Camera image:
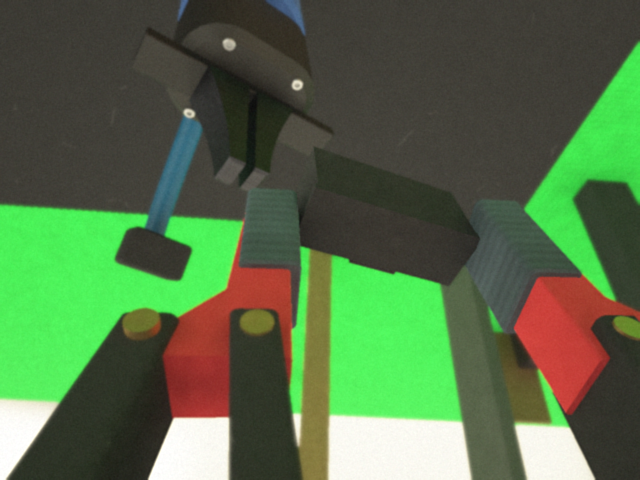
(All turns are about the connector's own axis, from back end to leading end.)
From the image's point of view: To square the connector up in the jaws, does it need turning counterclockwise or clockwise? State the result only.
counterclockwise
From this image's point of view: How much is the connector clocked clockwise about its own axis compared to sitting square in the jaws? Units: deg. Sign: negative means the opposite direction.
16
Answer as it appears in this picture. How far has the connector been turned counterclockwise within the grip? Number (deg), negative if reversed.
-16
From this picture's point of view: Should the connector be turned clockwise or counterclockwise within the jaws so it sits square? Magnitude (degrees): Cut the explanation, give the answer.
16 degrees counterclockwise
